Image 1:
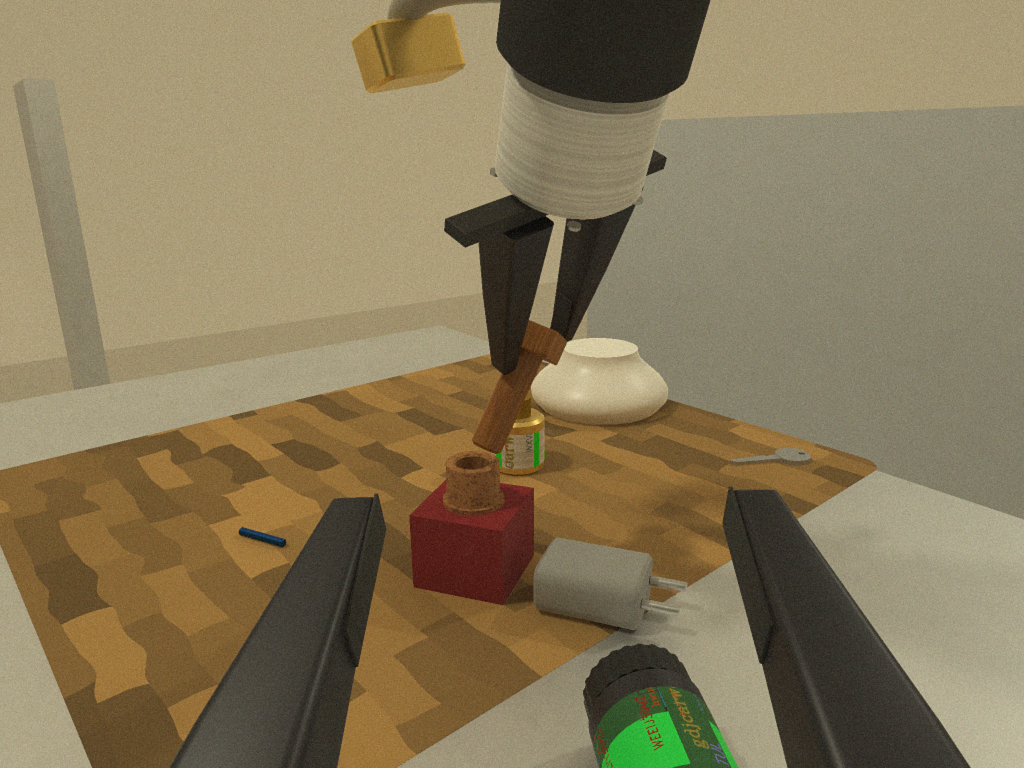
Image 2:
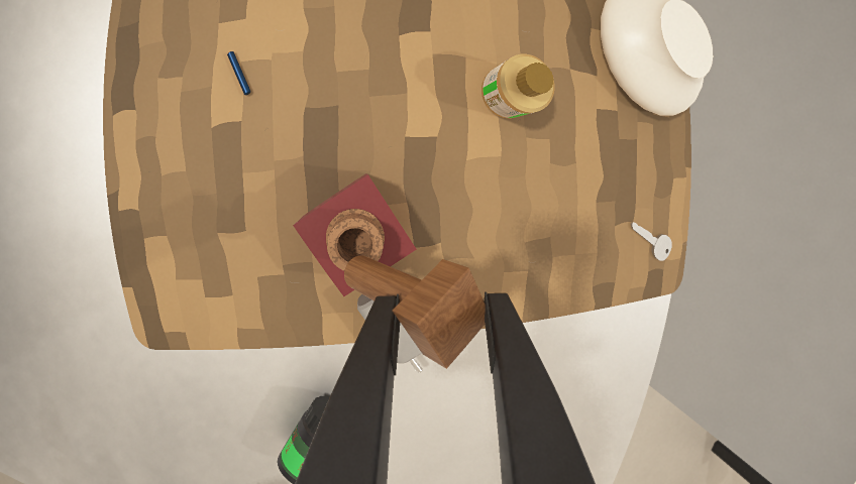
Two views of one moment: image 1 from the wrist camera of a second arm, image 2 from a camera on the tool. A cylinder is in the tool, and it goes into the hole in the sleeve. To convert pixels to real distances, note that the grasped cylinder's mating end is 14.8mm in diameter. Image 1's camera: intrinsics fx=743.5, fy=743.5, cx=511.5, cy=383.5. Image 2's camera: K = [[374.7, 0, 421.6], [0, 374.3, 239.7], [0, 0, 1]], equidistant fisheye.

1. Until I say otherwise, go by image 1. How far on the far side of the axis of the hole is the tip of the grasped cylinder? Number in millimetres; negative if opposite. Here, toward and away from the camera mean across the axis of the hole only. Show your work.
Image 1: leading end at (485, 448), hole at (472, 461)
Image 2: leading end at (357, 271), hole at (354, 246)
Let g be the gap along the axis, d the offset away from image 1's camera, and s the offset to the right in image 1
s ≈ 5.9 mm
In image 1 it looks 5.5 mm out along the axis: 0.92 g + 0.4 d = 5.5
In image 2 it looks 10.8 mm out along the axis: 0.21 g - 0.83 d + 0.52 s = 10.8
Solving: g = 9.0 mm, d = -7.0 mm
=> -7.0
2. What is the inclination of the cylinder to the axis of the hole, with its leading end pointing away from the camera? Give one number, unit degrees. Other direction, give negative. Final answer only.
-17
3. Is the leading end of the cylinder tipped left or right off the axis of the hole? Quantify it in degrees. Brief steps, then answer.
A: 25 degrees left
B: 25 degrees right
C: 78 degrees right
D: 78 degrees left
Leading end at (485, 448)
50 mm back along its center line: (530, 348)
If it were straight, that would be at (482, 342)
The difference has a component of 48.4 px right
At about 2.25 px/mm, that's 48.4 / 2.25 = 21.5 mm
Its rear end leans asin(21.5 / 50) = 25° that way, so its leading end points left
=> A
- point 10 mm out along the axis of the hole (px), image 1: (472, 441)
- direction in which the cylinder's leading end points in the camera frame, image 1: [-0.41, 0.91, 0.00]
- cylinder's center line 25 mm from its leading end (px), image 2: (391, 288)
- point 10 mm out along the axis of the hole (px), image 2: (354, 251)
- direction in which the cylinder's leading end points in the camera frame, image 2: [-0.64, -0.19, 0.74]
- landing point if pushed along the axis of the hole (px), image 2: (357, 266)
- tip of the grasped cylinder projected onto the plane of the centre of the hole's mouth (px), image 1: (485, 467)
